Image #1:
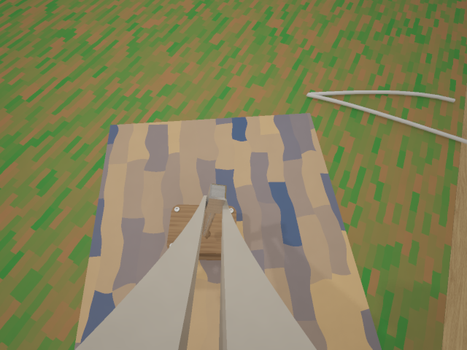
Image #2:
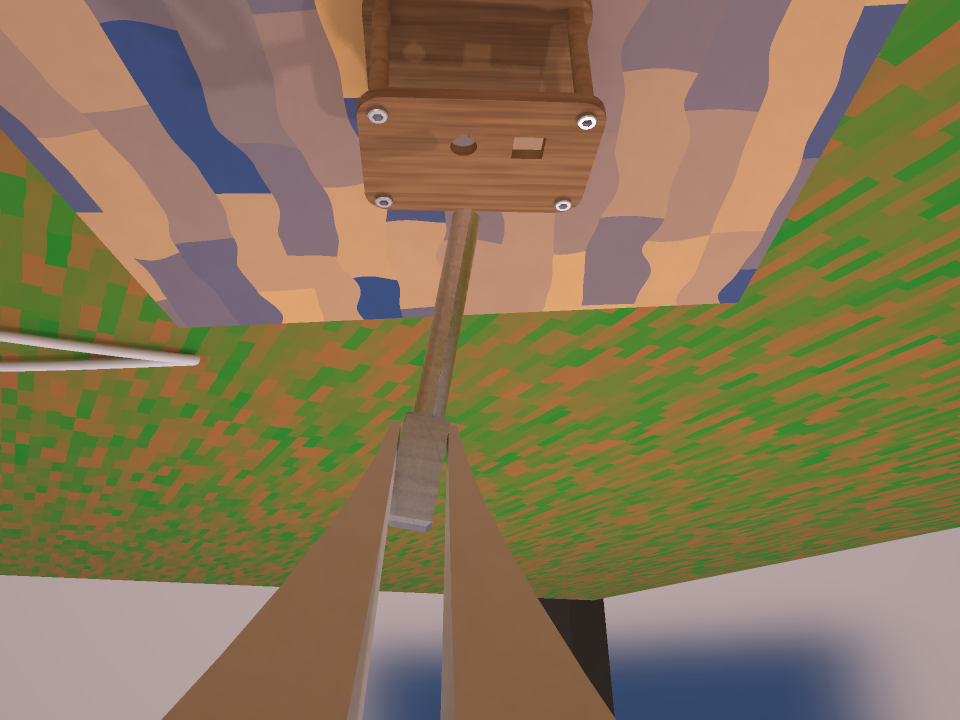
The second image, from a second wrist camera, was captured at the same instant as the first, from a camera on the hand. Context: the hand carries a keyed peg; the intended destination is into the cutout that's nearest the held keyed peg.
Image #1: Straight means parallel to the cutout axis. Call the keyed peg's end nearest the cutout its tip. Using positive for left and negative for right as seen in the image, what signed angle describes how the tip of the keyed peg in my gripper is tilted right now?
10°
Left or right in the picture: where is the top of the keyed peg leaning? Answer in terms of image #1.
Right
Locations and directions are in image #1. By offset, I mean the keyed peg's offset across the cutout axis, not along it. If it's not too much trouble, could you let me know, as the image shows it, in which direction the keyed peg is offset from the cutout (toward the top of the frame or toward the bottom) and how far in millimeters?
Toward the bottom of the frame, 4 mm
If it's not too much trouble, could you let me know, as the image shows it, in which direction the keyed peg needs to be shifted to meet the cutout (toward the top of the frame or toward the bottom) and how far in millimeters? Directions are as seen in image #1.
Toward the top of the frame, 4 mm
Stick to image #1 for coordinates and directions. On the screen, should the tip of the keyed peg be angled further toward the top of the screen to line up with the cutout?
Yes
